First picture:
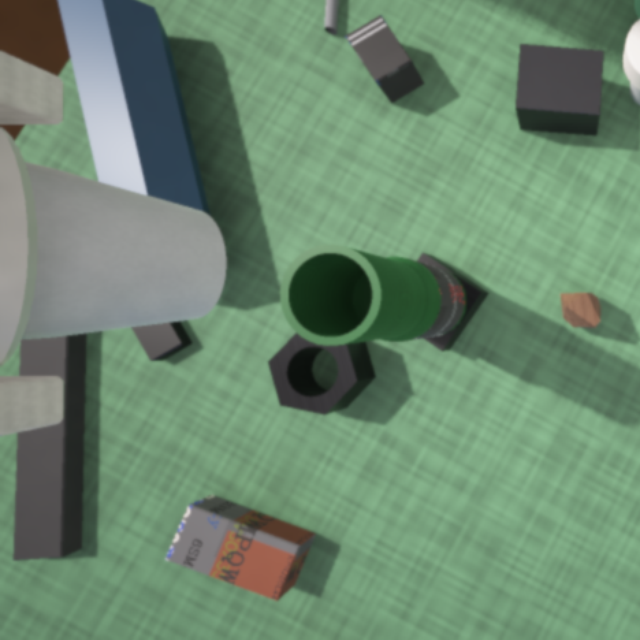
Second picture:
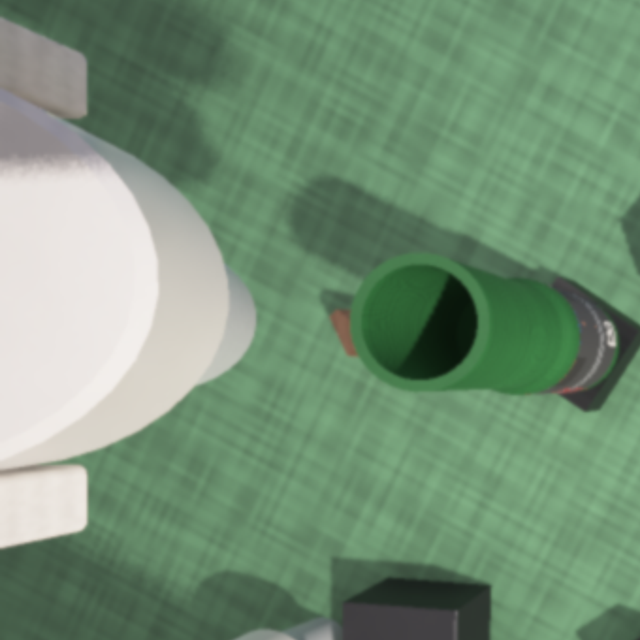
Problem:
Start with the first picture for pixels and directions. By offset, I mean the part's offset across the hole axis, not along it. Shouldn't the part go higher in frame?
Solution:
No

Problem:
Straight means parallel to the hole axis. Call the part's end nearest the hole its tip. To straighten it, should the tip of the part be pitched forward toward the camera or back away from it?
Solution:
The tip should be pitched back away from the camera.

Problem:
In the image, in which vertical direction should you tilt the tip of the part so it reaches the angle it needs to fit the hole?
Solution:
Down

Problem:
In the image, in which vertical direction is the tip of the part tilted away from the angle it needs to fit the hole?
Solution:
Up

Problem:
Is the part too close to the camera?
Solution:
Yes.

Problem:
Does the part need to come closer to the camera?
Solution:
No.

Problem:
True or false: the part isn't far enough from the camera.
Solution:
True
